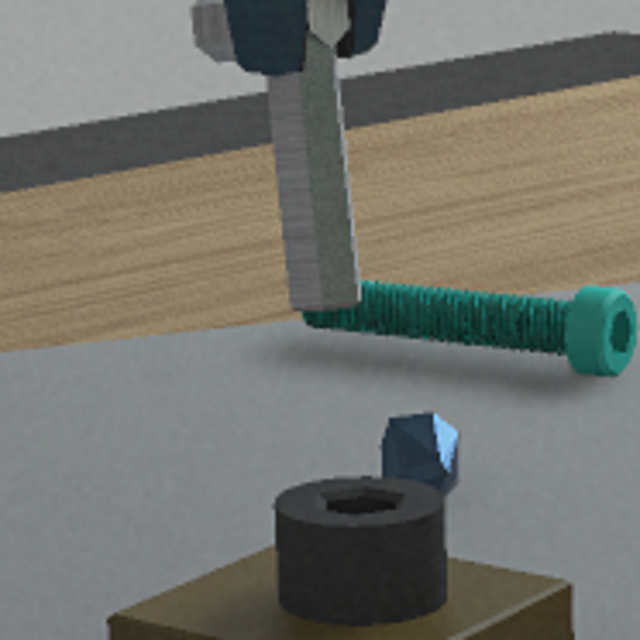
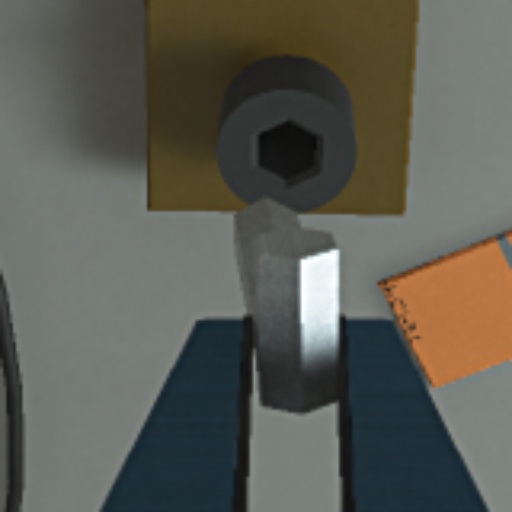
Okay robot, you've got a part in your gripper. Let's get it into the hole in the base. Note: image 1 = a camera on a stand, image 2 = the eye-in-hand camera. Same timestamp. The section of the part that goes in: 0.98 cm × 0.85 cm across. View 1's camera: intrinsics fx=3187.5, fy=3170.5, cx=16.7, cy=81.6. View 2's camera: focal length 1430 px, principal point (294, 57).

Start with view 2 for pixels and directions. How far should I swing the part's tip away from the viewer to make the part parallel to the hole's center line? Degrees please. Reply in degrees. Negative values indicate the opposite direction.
-9
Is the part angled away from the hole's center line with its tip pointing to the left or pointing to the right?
Left
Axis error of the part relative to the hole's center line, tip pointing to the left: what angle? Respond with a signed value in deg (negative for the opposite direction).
6
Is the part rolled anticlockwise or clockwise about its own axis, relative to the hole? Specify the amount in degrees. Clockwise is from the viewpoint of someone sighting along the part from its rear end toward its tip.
2° anticlockwise
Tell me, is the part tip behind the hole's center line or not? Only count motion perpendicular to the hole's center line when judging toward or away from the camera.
No
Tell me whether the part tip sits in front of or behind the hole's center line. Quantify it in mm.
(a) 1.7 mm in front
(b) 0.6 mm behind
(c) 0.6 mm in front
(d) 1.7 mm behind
a
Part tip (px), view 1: (326, 308)
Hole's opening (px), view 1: (359, 500)
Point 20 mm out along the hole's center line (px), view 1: (353, 346)
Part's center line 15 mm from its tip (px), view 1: (314, 188)
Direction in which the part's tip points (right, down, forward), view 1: [0.10, 0.99, -0.03]
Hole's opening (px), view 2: (286, 153)
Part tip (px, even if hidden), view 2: (265, 229)
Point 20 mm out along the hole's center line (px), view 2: (286, 220)
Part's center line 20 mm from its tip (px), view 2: (280, 289)
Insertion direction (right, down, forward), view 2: [0.00, -0.41, 0.91]
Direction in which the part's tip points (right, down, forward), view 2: [-0.11, -0.25, 0.96]
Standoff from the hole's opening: 25.3 mm
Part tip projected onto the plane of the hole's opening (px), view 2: (268, 142)
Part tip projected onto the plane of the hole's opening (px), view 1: (334, 504)
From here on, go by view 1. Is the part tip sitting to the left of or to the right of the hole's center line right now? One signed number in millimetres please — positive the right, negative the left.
-3.1
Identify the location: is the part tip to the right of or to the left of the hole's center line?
Left
